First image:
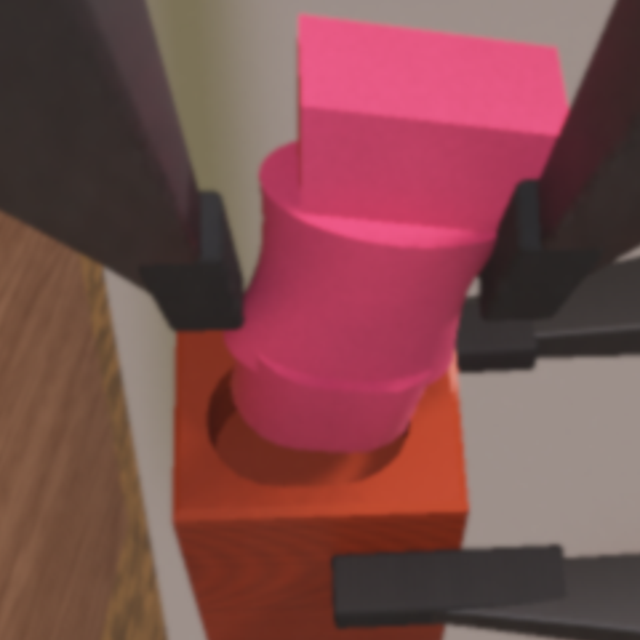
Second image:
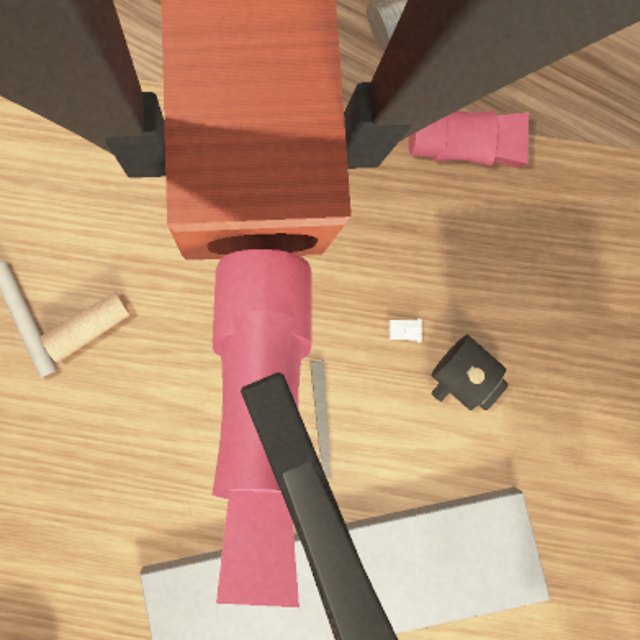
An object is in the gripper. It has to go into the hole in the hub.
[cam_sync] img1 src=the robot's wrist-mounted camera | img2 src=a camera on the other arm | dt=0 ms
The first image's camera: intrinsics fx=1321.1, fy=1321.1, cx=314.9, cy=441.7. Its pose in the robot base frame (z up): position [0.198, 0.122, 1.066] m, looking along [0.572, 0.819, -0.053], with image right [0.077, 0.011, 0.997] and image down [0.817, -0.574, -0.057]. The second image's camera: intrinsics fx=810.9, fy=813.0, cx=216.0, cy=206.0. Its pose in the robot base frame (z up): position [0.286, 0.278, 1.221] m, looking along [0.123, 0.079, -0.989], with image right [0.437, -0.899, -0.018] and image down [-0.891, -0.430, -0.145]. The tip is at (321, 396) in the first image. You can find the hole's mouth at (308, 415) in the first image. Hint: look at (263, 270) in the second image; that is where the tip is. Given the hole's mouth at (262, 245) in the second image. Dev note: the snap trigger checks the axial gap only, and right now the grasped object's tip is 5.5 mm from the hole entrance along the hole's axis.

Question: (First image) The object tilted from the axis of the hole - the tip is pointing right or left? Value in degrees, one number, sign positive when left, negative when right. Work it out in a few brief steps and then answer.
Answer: Tip at (321, 396)
50 mm back along its center line: (410, 145)
If it were straight, that would be at (313, 169)
The difference has a component of 98.6 px right
At about 9.28 px/mm, that's 98.6 / 9.28 = 10.6 mm
Its rear end leans asin(10.6 / 50) = 12° that way, so its tip points left
So: 12
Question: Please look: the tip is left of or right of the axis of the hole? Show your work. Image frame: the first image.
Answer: Tip at (321, 396), hole at (308, 415)
Gap along the axis ≈ 5.5 mm
Pushed straight in, it lands at (322, 414)
Its miss has a component of 13.6 px right
Scale that way ≈ 6.94 px/mm
Offset = 13.6 / 6.94 = 2.0 mm
So: right
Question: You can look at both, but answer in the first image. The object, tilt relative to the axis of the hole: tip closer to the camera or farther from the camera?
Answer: closer
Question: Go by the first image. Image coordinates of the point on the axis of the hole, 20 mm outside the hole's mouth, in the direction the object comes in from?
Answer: (304, 343)
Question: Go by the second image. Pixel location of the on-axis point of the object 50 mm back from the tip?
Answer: (257, 537)
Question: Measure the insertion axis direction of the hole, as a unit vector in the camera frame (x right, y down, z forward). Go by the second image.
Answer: [-0.04, -0.98, 0.20]
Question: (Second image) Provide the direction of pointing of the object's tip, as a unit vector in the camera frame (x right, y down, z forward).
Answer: [0.04, -0.92, 0.40]
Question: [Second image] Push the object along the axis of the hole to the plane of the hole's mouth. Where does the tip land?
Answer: (261, 243)
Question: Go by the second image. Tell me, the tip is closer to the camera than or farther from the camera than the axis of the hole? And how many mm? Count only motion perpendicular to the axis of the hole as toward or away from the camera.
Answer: closer, 2.0 mm
